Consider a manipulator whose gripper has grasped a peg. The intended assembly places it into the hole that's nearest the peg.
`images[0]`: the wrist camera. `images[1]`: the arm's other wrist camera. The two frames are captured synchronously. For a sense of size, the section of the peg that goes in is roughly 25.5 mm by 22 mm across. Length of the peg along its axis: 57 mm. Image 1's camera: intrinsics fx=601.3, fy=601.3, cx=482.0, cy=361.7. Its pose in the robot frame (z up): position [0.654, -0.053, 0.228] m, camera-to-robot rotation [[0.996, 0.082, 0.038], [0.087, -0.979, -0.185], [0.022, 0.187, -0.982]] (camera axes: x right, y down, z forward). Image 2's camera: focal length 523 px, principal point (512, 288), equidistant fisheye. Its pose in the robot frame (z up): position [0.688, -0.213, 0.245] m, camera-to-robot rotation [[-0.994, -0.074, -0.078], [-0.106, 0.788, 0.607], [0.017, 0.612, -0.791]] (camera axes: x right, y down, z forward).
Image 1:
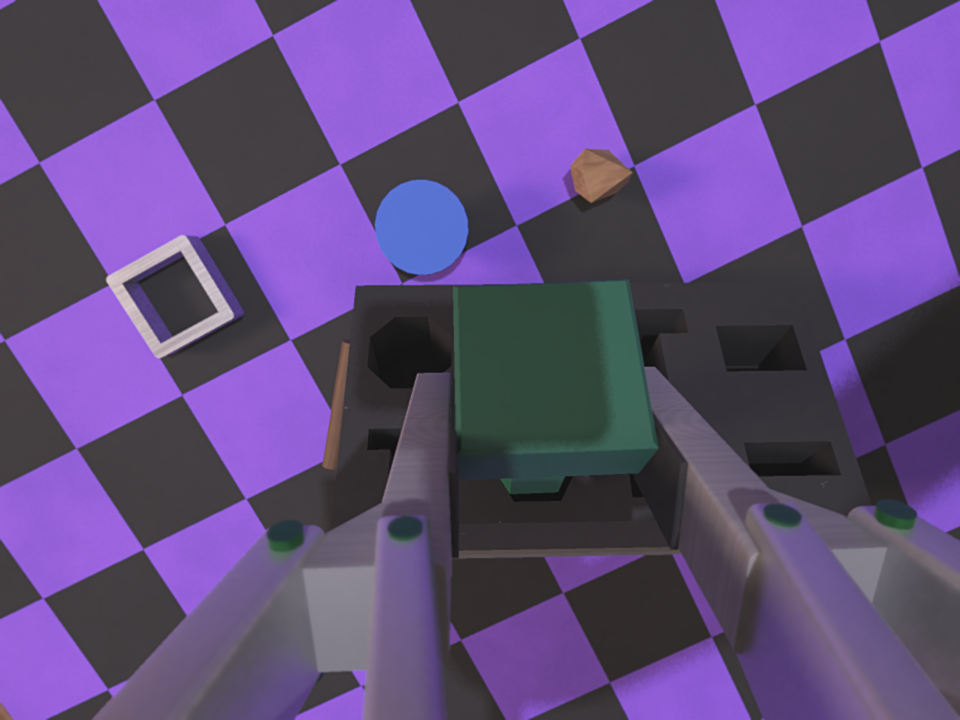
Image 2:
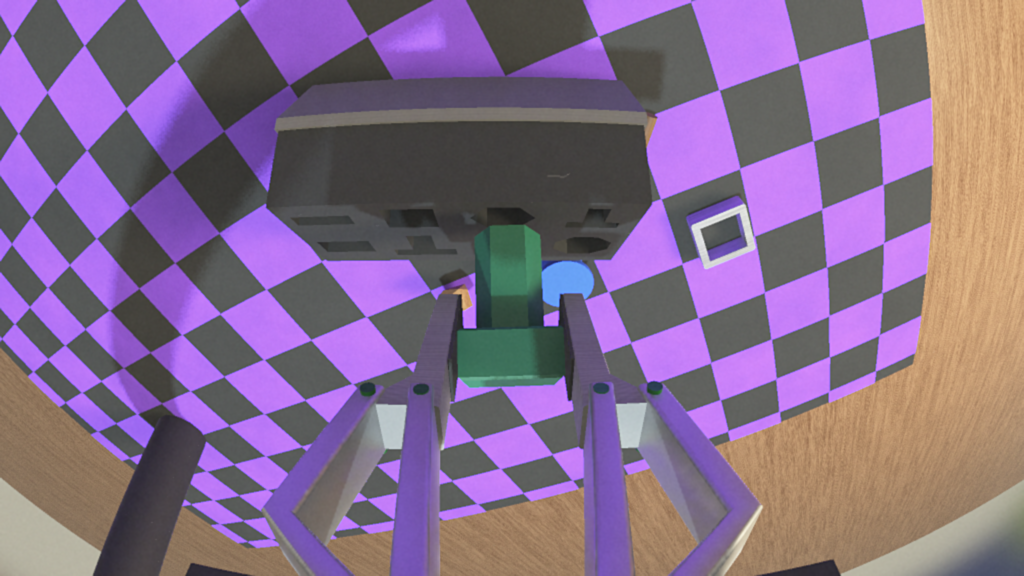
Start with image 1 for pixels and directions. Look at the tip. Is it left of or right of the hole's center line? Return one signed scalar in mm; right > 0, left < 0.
-2
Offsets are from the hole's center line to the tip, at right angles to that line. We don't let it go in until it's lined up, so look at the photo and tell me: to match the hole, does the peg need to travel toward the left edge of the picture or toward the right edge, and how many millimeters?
Toward the right edge, 2 mm
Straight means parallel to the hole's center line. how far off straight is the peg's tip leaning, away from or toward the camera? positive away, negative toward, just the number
+3°
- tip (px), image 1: (530, 452)
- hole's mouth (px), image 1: (535, 462)
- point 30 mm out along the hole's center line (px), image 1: (546, 419)
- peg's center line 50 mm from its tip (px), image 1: (546, 374)
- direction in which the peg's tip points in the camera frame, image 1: [0.01, 0.44, 0.90]
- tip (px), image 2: (507, 235)
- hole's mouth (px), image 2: (502, 217)
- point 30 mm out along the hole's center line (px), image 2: (502, 292)
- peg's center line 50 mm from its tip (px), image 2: (511, 364)
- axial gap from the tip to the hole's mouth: 7 mm
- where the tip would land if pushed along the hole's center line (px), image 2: (507, 218)
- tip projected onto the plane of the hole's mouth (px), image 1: (528, 462)
